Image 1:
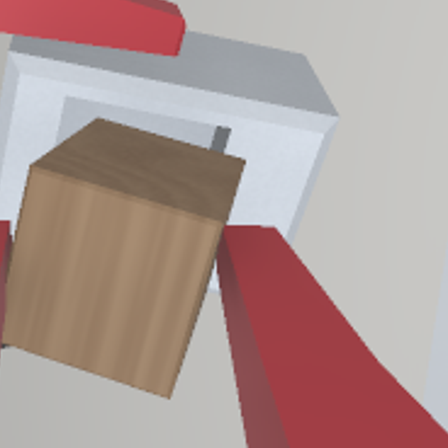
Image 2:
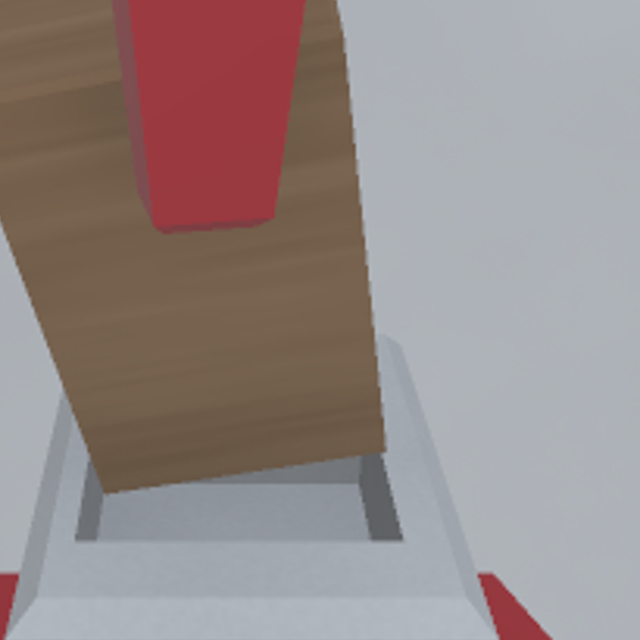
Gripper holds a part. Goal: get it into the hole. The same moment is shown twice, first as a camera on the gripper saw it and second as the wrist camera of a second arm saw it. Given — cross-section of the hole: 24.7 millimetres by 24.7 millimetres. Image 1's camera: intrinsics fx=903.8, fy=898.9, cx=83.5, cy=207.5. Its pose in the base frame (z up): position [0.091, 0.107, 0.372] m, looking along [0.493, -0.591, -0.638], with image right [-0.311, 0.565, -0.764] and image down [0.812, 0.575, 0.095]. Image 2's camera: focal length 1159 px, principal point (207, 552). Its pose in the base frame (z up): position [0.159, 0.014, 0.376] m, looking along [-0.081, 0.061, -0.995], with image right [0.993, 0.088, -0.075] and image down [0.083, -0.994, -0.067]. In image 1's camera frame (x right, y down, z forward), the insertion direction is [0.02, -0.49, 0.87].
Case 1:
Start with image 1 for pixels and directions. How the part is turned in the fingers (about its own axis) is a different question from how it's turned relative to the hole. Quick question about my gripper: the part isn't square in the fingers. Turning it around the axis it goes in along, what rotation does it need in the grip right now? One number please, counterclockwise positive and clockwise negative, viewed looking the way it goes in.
13°
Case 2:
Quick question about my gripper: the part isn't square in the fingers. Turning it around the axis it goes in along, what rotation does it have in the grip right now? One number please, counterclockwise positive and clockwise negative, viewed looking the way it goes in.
-13°
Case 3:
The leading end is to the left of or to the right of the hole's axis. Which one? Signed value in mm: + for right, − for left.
3.1
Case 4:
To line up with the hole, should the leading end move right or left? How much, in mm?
left, 3.1 mm
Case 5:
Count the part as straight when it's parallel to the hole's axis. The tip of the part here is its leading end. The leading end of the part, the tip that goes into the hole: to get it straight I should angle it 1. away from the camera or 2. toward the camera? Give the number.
2
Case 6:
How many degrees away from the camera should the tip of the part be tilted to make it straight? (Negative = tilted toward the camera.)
-15°
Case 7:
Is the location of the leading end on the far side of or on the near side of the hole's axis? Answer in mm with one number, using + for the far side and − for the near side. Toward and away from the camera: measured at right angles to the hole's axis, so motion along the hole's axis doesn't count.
1.1
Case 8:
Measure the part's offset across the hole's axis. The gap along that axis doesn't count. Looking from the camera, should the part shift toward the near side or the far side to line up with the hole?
Near side
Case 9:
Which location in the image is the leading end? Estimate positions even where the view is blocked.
(152, 208)
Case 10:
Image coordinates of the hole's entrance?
(129, 185)
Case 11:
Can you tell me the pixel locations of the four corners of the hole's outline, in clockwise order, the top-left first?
(65, 95), (231, 128), (188, 266), (35, 238)
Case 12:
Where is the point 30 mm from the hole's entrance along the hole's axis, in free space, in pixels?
(136, 300)
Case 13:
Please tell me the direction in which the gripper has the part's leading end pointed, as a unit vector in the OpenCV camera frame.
[0.24, -0.26, 0.94]
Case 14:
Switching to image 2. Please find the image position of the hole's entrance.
(235, 460)
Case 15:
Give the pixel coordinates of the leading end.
(238, 382)
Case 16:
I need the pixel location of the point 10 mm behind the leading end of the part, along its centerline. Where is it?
(216, 286)
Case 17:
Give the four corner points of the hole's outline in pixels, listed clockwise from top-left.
(99, 393), (366, 393), (404, 542), (74, 542)
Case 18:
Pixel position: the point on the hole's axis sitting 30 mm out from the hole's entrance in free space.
(241, 82)
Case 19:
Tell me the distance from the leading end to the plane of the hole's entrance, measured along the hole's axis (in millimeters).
5.6 mm
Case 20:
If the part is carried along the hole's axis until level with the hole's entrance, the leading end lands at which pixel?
(237, 441)
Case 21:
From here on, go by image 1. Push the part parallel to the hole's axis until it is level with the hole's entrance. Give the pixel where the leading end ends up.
(150, 190)
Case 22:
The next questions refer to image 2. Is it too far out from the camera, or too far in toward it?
Too far out from the camera, 3.3 mm.
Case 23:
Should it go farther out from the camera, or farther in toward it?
Farther in toward the camera, 3.3 mm.
